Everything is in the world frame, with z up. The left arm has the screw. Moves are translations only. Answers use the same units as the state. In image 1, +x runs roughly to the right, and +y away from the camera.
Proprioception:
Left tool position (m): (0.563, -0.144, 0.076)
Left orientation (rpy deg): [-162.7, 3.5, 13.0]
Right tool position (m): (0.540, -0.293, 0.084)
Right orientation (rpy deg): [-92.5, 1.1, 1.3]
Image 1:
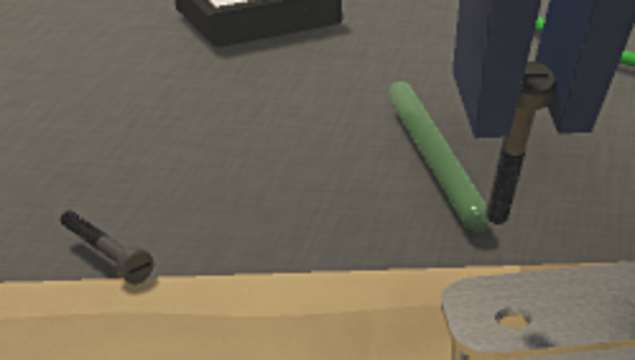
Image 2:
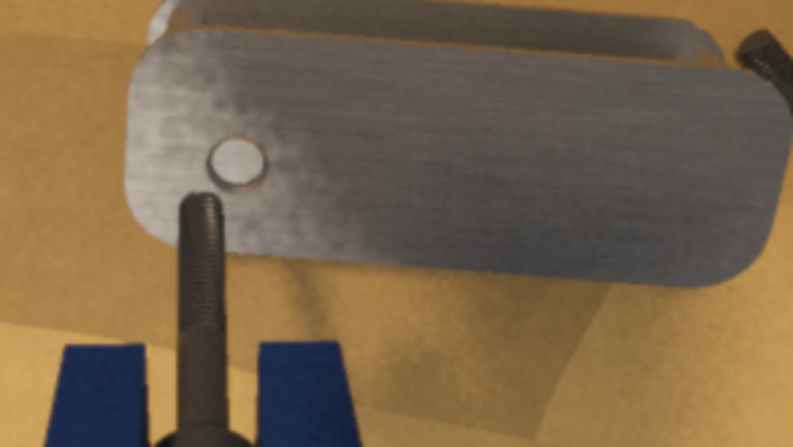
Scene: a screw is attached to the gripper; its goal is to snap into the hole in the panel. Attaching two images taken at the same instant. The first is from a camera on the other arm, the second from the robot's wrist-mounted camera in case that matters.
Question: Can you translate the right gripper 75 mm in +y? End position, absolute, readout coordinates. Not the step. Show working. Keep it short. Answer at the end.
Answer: Now at (0.540, -0.293, 0.084)
Move by (0.000, 0.075, 0.000)
x: 0.540 + 0.000 = 0.540
y: -0.293 + 0.075 = -0.218
z: 0.084 + 0.000 = 0.084
Answer: (0.540, -0.218, 0.084)
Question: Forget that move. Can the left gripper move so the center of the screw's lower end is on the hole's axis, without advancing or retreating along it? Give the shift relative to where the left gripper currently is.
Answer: (0.004, -0.004, 0.000)
